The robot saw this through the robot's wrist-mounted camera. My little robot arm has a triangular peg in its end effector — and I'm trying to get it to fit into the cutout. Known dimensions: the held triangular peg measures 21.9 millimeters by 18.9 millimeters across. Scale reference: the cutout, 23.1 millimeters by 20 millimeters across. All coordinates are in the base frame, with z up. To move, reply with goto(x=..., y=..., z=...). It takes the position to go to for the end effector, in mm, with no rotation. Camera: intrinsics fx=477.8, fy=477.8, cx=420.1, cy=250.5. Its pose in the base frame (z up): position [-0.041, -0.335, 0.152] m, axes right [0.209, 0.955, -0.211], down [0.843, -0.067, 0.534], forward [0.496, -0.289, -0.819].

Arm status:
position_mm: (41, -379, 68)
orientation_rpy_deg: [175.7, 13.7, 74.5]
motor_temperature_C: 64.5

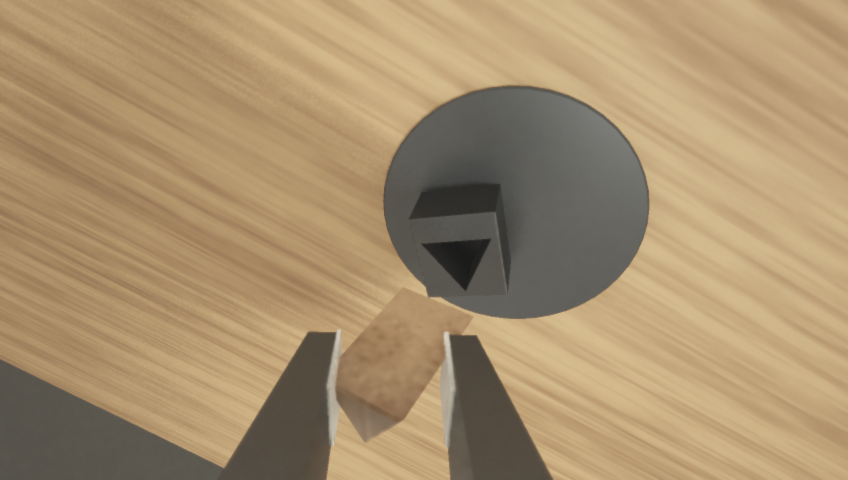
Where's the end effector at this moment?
(41, -379, 68)
